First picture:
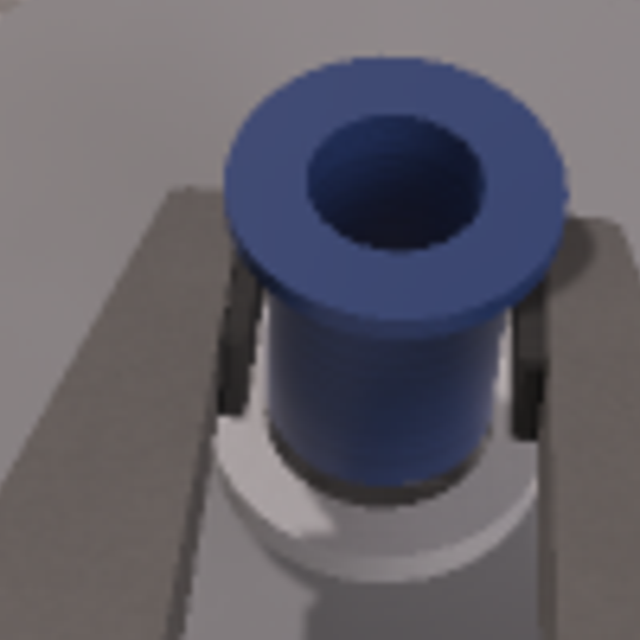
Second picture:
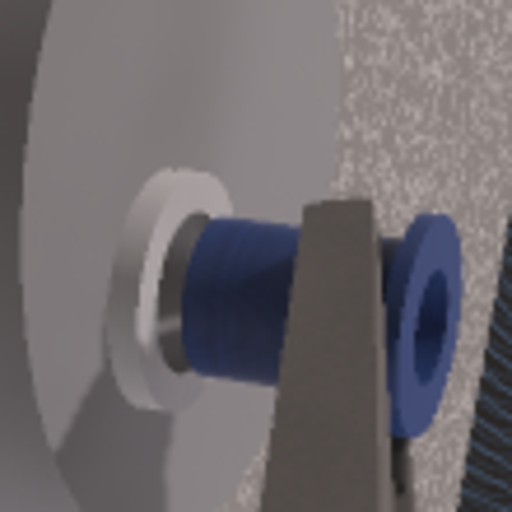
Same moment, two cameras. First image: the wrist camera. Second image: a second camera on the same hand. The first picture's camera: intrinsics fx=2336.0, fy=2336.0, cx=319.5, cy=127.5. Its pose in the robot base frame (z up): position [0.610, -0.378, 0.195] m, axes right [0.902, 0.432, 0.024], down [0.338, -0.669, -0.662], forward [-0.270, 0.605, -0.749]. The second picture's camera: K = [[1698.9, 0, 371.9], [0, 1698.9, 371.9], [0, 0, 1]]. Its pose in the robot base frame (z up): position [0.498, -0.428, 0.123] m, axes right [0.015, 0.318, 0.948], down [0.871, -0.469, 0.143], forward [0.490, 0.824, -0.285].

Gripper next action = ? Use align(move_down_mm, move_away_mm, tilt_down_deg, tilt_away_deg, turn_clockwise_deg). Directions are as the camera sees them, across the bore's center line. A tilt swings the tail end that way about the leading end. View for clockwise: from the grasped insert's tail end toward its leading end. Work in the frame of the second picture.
align(0.0, 0.0, 0, 0, 0)
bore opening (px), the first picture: [379, 409]
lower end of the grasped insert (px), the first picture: [380, 389]
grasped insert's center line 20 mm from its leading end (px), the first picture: [393, 211]
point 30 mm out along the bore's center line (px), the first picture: [399, 136]
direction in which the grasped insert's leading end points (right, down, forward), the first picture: [-0.02, 0.66, 0.75]
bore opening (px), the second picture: [191, 293]
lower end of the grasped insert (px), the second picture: [214, 296]
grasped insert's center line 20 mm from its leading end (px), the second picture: [402, 323]
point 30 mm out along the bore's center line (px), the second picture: [475, 333]
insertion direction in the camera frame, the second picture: [-0.95, -0.14, 0.28]
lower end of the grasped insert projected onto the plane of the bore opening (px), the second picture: [191, 293]
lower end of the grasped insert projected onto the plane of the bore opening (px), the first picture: [379, 409]
